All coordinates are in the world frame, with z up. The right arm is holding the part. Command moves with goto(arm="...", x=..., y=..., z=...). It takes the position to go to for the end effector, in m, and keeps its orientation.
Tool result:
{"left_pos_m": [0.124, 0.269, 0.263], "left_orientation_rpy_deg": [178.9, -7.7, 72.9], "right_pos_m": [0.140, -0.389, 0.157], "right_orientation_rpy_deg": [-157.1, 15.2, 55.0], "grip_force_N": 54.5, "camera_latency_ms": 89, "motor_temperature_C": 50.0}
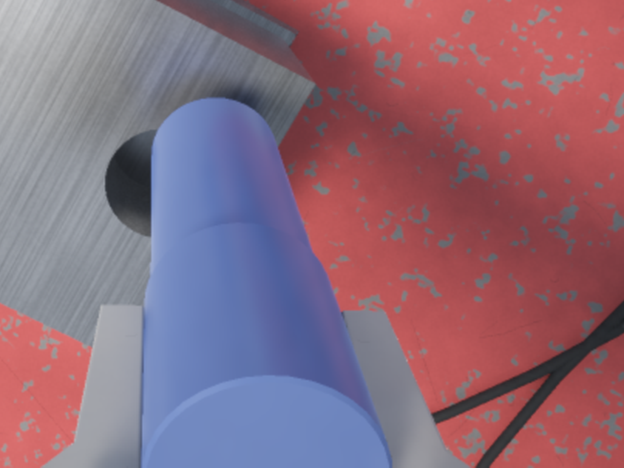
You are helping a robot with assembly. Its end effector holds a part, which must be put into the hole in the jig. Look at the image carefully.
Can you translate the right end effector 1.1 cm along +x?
goto(arm="right", x=0.151, y=-0.389, z=0.157)
